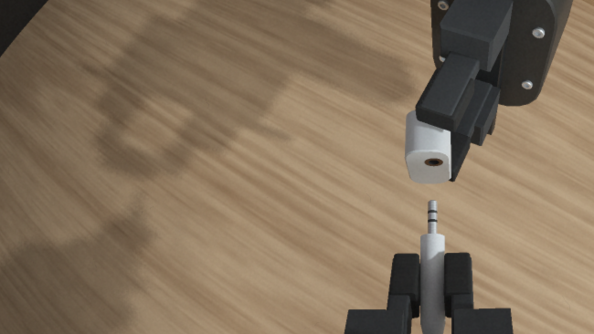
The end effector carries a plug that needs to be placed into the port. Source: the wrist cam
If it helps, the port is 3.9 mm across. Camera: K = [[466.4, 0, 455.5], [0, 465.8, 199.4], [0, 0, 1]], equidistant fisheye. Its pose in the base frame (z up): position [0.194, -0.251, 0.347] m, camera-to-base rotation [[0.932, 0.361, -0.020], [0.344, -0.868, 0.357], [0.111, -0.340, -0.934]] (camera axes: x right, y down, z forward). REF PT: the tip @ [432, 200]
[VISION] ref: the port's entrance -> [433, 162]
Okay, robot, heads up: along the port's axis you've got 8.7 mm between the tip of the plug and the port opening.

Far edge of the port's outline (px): [433, 164]
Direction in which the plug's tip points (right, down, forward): [-0.02, -0.94, 0.35]
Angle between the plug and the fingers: 31°
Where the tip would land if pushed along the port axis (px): [432, 179]
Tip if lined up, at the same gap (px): [433, 185]
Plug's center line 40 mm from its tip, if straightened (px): [432, 307]
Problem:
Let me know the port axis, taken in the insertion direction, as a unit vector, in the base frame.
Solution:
[-0.36, 0.93, -0.01]
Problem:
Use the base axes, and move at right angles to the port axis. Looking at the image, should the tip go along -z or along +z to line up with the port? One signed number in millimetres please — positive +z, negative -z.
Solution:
15.3
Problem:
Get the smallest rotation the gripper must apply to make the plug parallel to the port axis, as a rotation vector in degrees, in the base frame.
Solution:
[0, 0, 0]
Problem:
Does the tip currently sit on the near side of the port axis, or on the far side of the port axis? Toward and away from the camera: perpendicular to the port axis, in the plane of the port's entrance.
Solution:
Far side
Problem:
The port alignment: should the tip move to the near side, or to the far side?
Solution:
Near side
